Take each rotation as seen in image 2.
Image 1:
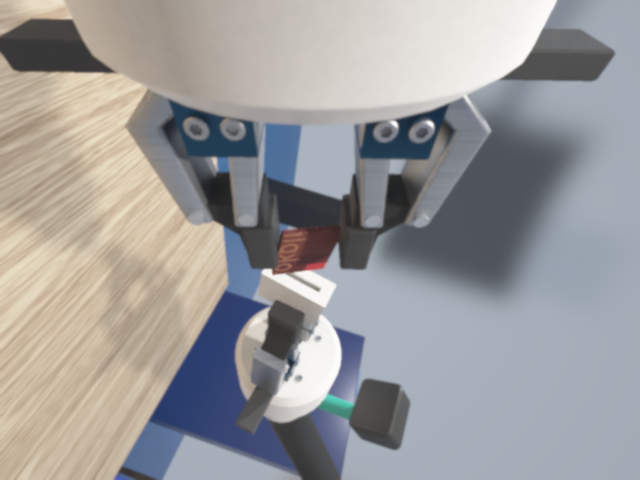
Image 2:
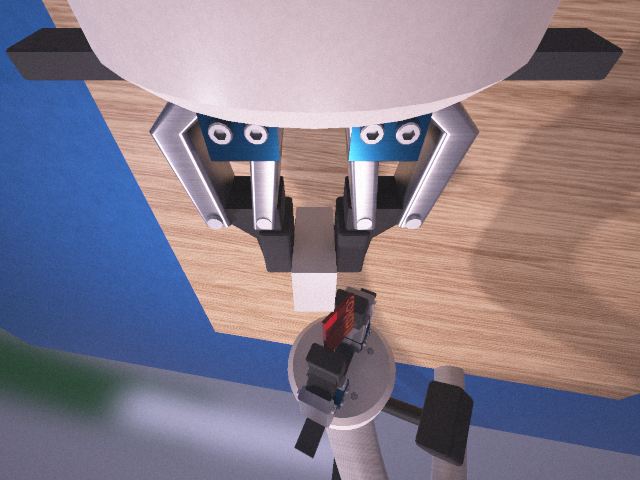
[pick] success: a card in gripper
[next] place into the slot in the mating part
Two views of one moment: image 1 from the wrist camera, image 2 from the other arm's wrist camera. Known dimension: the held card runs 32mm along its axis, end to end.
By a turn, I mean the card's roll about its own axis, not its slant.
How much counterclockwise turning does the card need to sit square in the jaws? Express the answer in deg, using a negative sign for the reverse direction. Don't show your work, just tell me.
15.1

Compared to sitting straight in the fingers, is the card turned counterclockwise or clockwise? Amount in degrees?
15.1° clockwise

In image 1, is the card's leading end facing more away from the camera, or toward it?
Away
